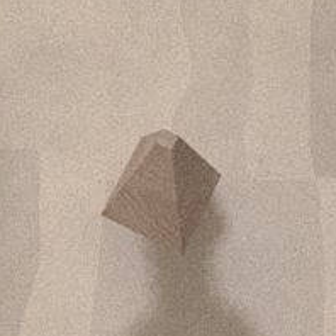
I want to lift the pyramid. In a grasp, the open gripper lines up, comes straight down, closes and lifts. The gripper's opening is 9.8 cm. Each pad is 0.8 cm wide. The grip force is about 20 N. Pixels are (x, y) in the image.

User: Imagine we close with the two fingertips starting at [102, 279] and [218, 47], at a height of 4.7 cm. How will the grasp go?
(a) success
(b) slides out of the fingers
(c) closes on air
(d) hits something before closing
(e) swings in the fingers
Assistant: a
